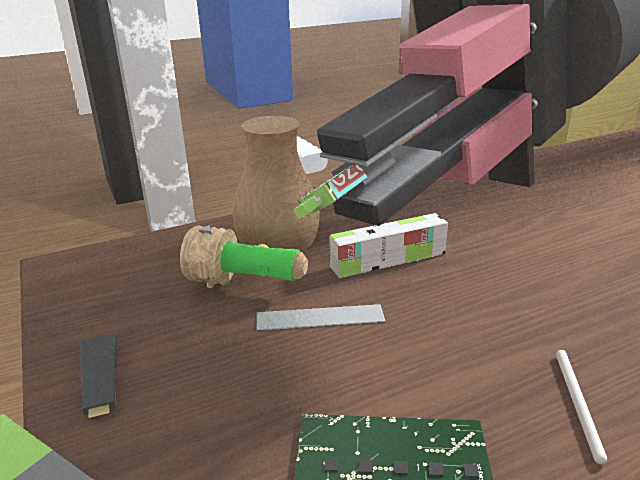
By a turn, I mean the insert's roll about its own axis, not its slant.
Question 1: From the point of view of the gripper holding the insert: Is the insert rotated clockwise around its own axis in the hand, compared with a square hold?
Yes
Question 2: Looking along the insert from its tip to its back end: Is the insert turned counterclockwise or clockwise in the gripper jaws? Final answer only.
Counterclockwise
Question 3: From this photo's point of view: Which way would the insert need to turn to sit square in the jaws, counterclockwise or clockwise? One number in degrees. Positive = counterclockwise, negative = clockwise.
-32
